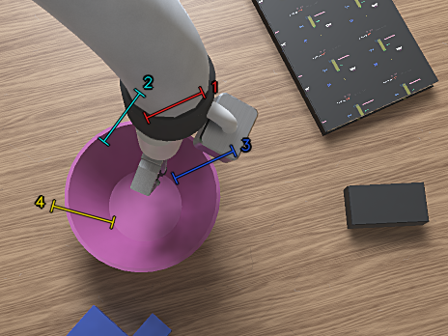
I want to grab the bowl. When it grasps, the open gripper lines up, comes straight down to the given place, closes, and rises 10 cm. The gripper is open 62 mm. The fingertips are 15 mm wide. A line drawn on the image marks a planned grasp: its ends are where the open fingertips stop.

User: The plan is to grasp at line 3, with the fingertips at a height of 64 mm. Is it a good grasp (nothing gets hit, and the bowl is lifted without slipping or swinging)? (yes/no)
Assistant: no
